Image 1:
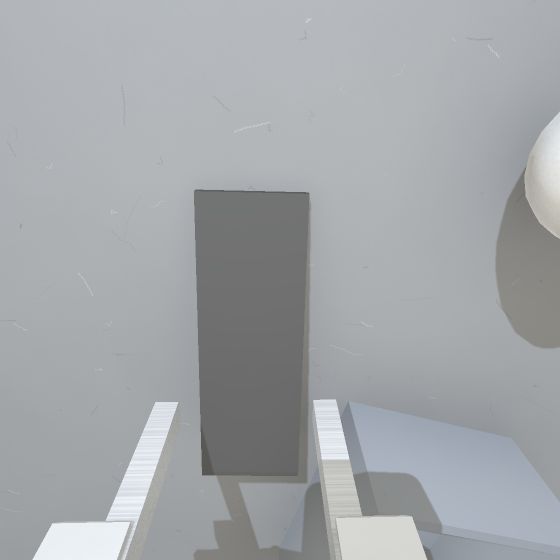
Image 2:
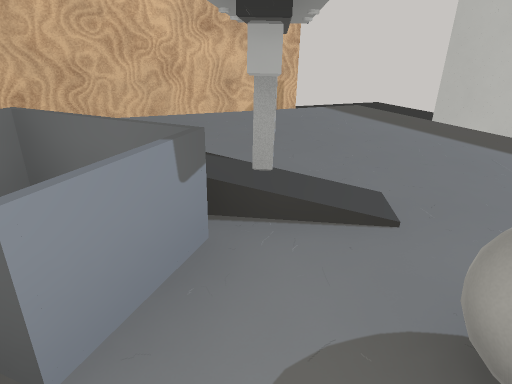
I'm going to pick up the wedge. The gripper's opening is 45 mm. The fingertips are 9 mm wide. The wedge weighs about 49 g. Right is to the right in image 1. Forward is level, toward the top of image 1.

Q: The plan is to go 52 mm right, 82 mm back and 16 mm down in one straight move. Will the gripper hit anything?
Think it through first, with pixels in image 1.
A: Path of the gripper's tip: [246, 409] to [365, 519]
Height above the table: 29 mm to 13 mm
After 22 mm, a finger hits the tray at [378, 513].
Answer: Yes.
